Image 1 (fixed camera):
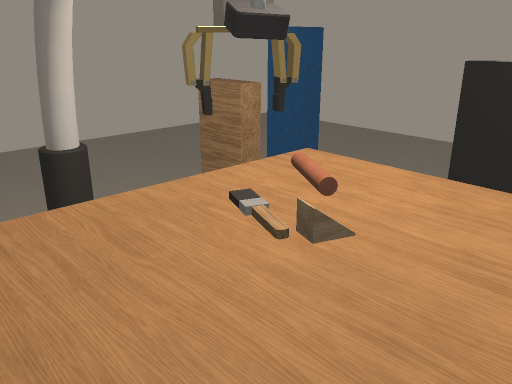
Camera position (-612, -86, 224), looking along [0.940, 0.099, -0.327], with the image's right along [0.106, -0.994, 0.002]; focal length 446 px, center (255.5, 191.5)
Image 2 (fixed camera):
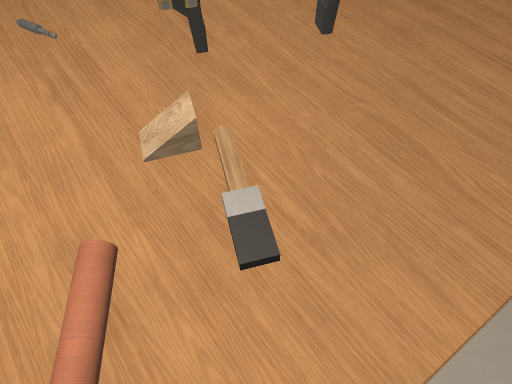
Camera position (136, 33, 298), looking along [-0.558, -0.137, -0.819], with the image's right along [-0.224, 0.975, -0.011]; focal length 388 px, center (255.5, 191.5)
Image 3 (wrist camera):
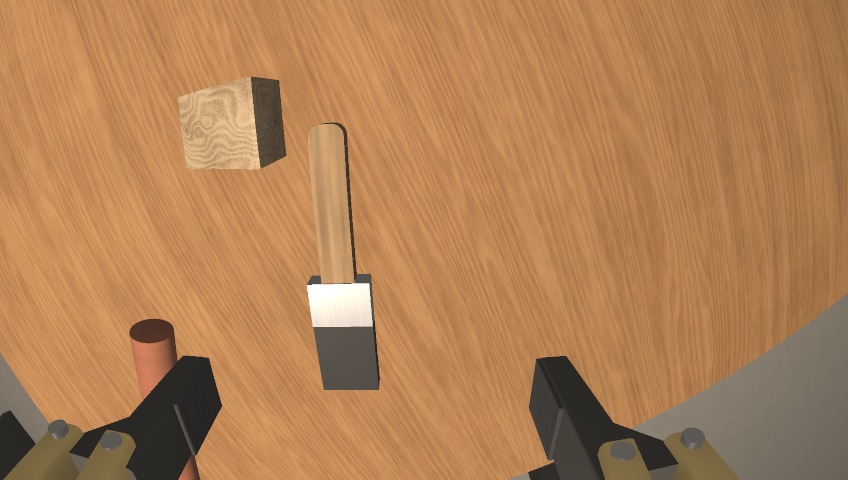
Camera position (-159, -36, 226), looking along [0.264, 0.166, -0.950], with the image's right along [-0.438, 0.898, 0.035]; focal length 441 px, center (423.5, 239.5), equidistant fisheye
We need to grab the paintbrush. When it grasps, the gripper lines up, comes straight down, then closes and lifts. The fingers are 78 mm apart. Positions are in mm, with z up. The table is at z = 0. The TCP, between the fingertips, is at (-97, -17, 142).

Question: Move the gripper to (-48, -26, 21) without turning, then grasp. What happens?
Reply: The fingers miss it, and close on air.
